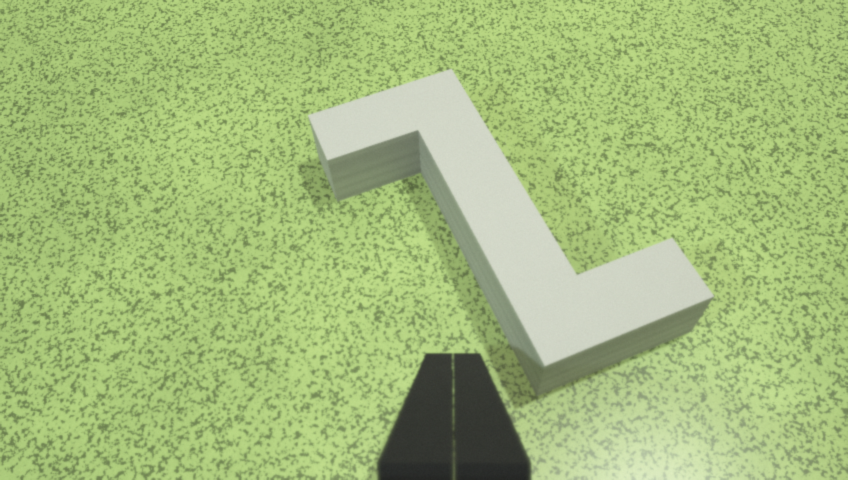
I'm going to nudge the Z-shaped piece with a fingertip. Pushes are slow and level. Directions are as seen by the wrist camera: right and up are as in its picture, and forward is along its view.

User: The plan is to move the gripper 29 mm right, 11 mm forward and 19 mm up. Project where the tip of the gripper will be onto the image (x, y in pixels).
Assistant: (563, 280)

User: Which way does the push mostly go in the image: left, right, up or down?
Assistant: right

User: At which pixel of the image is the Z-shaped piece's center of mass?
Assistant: (490, 218)

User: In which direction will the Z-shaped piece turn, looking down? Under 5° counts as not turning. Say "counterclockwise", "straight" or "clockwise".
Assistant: counterclockwise
